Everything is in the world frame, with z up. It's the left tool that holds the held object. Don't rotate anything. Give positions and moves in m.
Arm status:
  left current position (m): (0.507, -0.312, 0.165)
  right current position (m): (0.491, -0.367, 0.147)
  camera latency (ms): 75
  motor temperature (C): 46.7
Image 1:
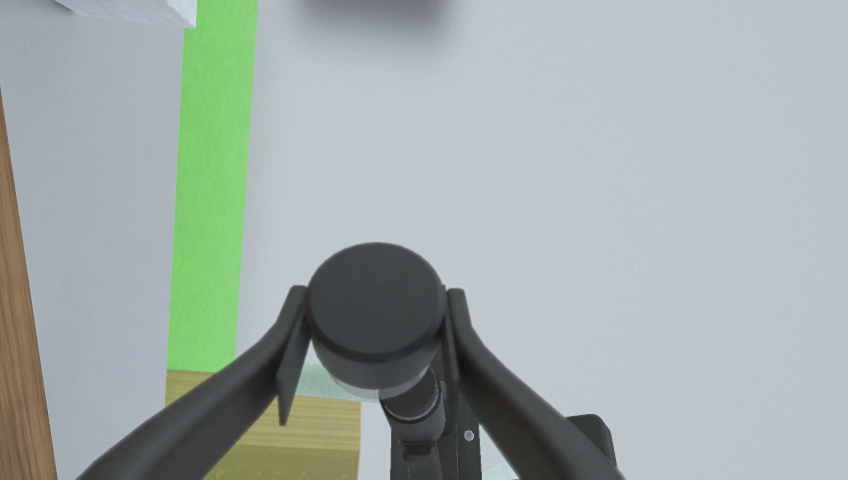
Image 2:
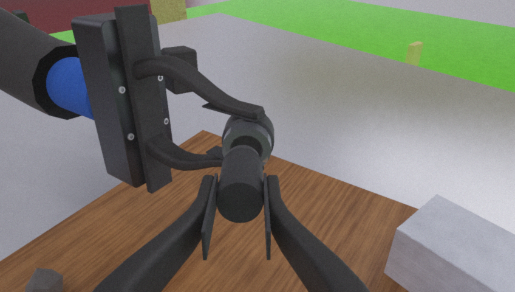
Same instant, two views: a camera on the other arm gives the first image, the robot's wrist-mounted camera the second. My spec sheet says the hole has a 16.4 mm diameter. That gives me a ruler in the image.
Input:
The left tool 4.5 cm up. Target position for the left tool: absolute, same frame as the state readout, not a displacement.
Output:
(0.507, -0.312, 0.210)
